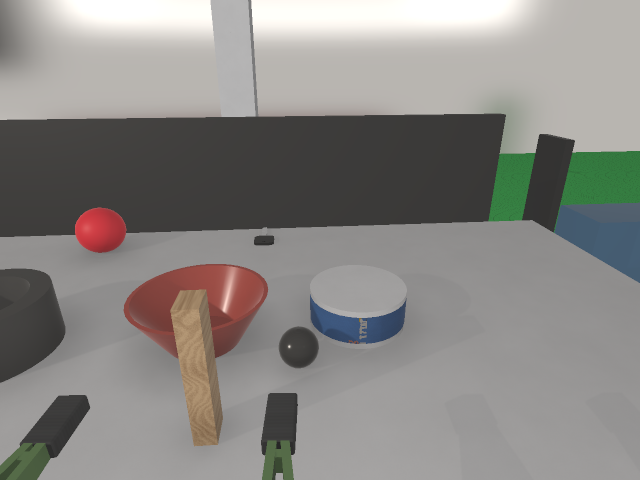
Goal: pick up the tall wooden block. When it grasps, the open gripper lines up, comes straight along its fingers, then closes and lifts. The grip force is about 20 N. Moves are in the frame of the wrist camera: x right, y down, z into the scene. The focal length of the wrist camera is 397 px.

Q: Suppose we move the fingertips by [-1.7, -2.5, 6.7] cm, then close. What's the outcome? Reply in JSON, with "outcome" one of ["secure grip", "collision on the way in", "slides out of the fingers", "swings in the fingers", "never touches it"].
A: {"outcome": "secure grip"}

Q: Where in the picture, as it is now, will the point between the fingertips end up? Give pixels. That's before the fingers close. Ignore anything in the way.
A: [191, 304]

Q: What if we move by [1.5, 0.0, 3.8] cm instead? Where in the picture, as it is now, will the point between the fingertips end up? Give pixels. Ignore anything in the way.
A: [238, 368]

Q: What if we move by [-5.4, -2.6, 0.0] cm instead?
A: [36, 333]

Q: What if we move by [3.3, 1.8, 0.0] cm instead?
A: [265, 448]
